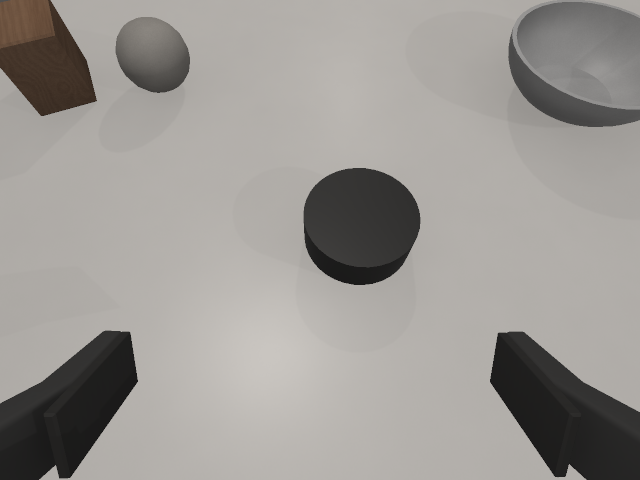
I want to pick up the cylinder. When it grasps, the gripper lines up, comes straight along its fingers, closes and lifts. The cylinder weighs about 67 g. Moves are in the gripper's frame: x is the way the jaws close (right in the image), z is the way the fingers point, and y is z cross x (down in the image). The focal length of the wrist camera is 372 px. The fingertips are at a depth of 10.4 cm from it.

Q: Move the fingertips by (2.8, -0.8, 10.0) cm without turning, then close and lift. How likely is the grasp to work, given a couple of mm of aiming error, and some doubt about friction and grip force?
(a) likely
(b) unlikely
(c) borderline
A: c

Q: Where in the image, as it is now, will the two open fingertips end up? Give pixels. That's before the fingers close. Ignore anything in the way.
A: (274, 232) and (461, 233)

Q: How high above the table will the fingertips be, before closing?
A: 2.2 cm
